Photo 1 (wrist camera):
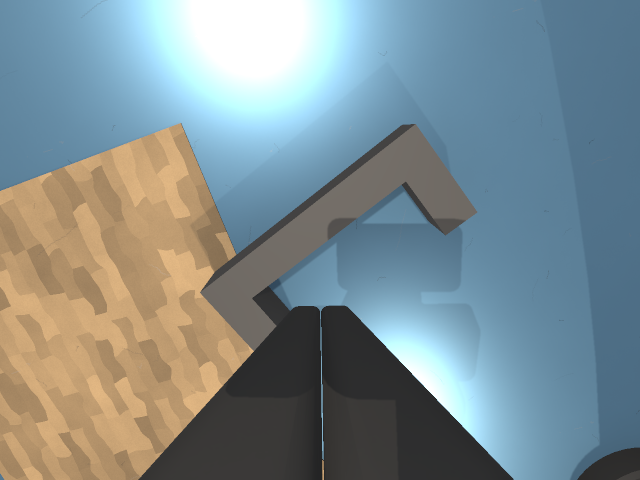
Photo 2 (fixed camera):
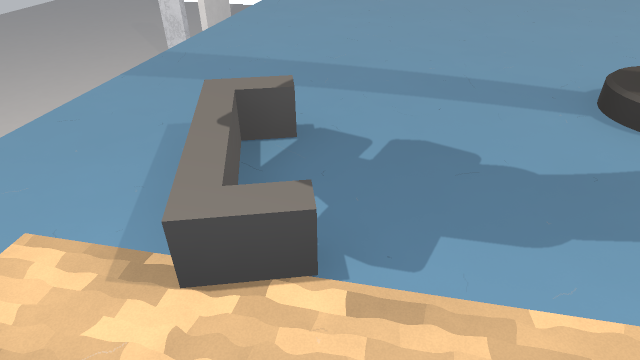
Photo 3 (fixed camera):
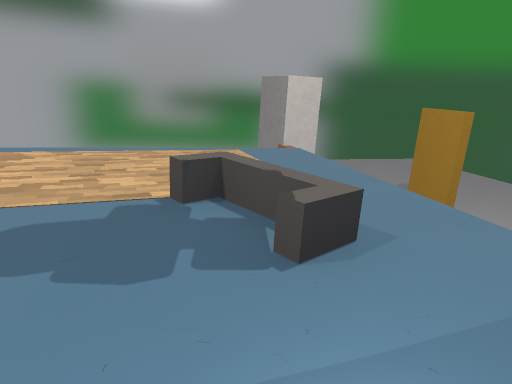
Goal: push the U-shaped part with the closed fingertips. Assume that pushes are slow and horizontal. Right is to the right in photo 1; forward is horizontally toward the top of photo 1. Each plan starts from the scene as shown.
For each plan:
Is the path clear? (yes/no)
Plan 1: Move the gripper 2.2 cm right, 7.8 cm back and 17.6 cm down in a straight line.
no
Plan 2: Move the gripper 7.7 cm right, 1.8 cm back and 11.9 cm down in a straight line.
yes
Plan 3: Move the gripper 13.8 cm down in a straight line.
no
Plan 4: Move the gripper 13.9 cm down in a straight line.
no
